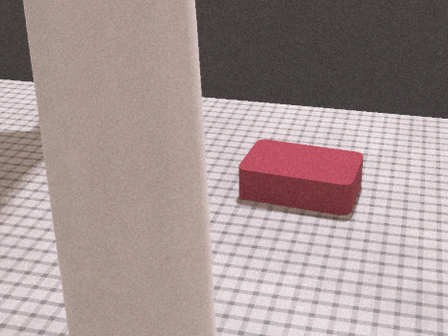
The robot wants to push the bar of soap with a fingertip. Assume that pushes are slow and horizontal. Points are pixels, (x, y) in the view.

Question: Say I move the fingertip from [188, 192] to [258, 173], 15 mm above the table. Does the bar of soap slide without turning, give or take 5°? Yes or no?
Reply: No
